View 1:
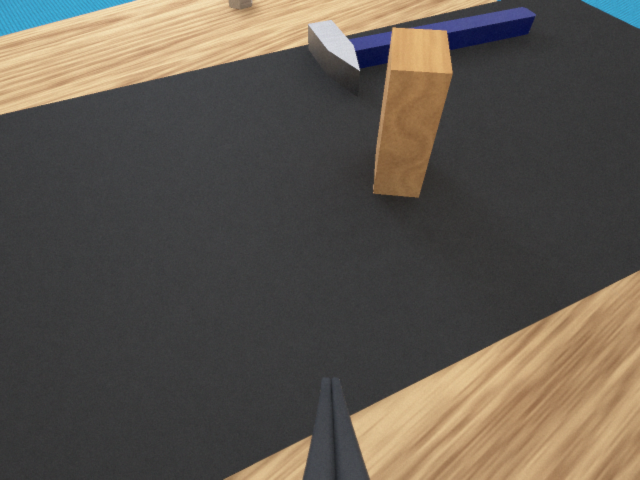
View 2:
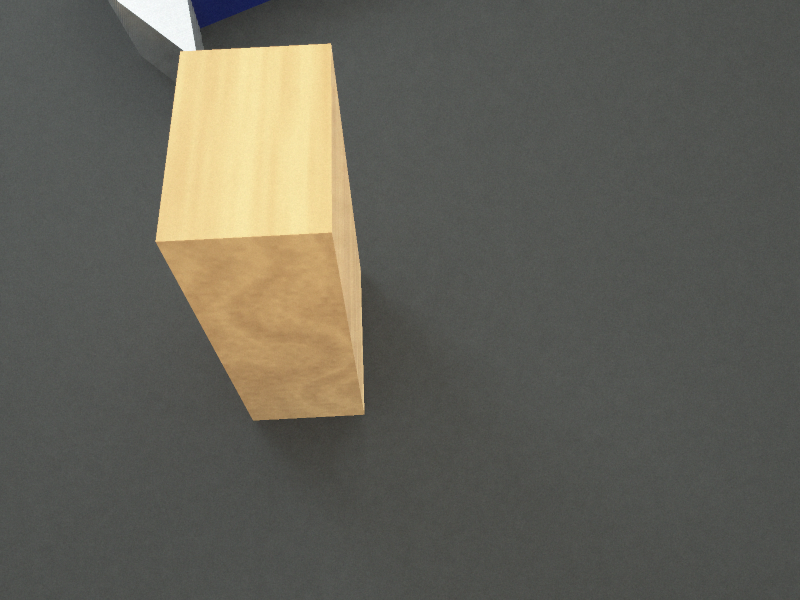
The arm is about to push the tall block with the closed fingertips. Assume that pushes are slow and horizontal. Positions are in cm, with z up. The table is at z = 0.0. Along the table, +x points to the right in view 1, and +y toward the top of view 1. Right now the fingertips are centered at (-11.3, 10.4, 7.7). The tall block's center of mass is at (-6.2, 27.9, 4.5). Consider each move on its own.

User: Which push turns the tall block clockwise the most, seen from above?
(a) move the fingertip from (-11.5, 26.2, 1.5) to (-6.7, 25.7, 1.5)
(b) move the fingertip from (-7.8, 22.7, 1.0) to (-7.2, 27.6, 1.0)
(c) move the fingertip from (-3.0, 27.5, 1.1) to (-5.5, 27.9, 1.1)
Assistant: (b)

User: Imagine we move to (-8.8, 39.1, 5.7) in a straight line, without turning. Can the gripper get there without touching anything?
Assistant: Yes

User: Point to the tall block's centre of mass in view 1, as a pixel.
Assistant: (406, 119)

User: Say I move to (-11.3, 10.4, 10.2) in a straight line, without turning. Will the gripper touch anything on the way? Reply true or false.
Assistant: false

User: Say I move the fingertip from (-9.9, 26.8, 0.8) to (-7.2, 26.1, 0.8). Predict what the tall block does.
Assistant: It slides, and turns counterclockwise by about 20° (seen from above).

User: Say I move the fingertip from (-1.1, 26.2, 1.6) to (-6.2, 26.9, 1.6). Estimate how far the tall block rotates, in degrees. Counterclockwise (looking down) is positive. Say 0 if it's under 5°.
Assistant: -24

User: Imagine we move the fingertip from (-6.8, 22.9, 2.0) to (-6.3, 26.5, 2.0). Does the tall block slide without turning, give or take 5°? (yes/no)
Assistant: yes

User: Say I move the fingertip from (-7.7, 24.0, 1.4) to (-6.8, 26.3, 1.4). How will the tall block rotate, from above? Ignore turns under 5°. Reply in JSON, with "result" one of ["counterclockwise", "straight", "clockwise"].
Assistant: {"result": "straight"}

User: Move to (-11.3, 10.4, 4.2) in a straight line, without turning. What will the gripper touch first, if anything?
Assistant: Nothing

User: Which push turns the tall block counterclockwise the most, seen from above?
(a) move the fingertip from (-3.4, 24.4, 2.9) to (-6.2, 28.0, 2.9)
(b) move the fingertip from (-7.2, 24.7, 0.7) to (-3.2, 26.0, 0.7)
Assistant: (b)
